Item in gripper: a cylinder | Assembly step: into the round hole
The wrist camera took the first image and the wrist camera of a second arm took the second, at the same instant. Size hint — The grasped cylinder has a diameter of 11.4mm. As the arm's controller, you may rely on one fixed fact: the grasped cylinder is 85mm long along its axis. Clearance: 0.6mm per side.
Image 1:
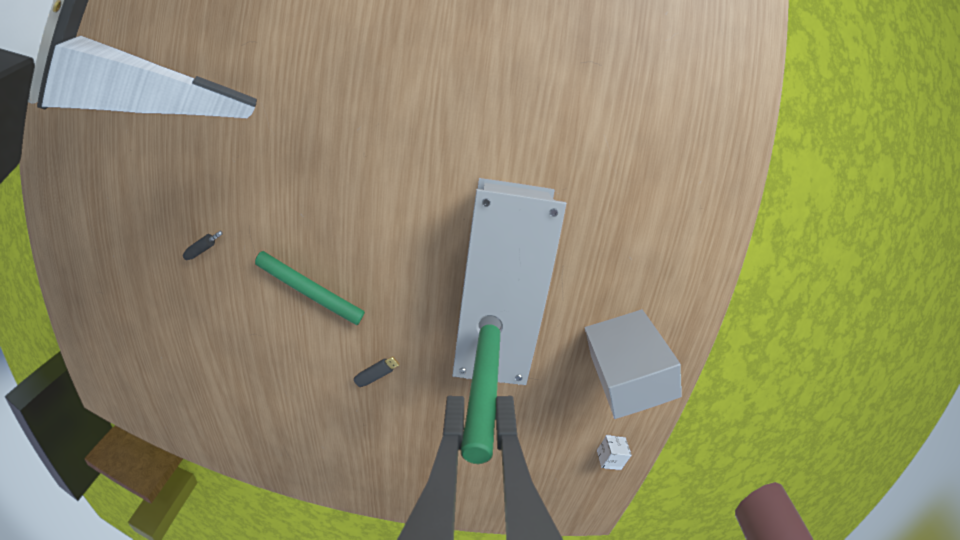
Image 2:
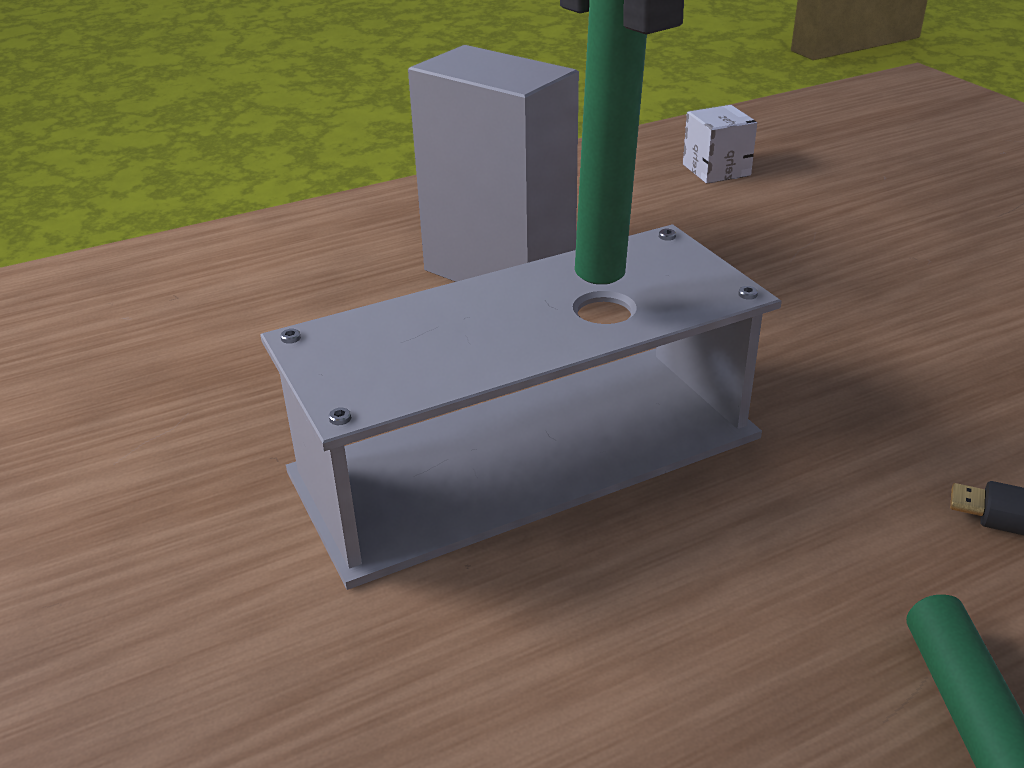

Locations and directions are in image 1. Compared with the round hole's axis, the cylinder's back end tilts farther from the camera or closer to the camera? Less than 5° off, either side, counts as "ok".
ok
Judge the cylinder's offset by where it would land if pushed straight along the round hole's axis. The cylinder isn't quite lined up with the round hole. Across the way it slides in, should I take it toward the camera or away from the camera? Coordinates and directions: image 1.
away
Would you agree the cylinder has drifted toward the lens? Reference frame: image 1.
Yes
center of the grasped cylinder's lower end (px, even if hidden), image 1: (489, 332)
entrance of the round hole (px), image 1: (489, 326)
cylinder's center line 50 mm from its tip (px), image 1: (483, 393)
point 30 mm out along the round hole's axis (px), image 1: (489, 357)
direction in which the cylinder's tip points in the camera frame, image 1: [0.08, -0.37, 0.93]
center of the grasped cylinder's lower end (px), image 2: (599, 273)
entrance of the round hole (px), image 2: (604, 307)
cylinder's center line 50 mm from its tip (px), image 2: (616, 52)
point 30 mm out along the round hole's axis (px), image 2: (608, 185)
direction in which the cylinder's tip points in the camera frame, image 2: [-0.01, 0.79, 0.61]
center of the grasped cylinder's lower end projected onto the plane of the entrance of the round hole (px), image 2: (598, 308)
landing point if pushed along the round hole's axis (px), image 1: (490, 324)
